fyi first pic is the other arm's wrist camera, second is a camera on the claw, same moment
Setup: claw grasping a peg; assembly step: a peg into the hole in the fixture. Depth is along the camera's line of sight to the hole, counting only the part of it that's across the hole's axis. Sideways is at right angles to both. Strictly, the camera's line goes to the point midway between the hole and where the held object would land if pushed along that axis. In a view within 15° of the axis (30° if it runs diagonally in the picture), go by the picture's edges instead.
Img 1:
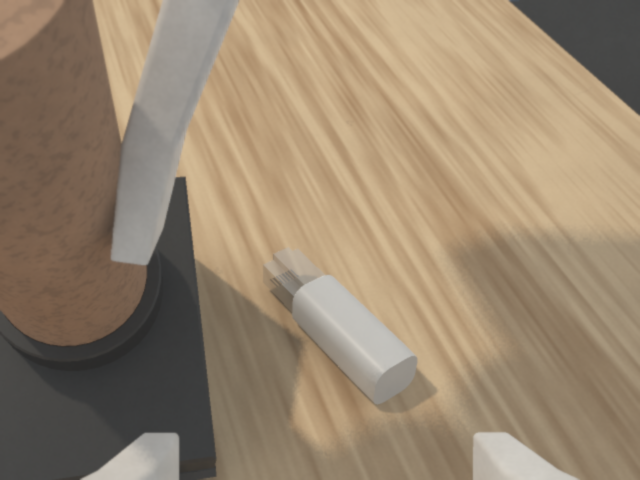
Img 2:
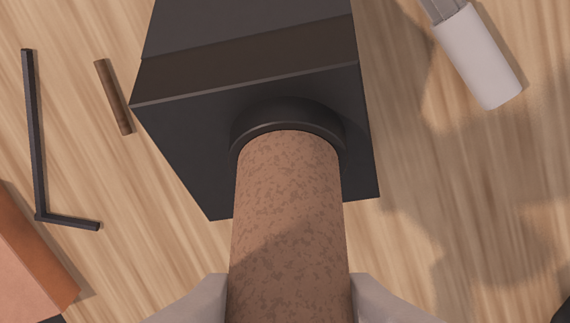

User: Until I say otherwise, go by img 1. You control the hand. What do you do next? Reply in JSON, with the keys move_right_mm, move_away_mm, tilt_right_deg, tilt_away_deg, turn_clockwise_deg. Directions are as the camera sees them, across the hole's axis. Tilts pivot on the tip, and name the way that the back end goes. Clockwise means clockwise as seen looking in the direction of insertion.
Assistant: {"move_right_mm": 0.0, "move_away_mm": 0.0, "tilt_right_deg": 0, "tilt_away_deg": 0, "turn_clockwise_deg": 0}
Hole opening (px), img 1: (71, 274)
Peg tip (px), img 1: (71, 274)
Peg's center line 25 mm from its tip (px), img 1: (49, 227)
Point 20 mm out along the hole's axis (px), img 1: (54, 238)
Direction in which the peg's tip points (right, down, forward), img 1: [-0.14, 0.35, 0.93]
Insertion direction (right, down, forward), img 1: [-0.14, 0.35, 0.93]
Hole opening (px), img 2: (288, 164)
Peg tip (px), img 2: (288, 164)
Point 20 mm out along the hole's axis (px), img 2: (288, 224)
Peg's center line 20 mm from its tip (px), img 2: (288, 225)
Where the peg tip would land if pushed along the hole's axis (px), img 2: (288, 164)
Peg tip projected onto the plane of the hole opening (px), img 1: (72, 274)
